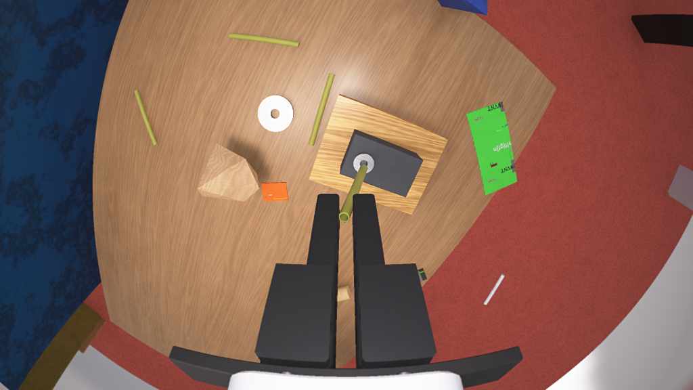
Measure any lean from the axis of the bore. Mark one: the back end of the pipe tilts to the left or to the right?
left
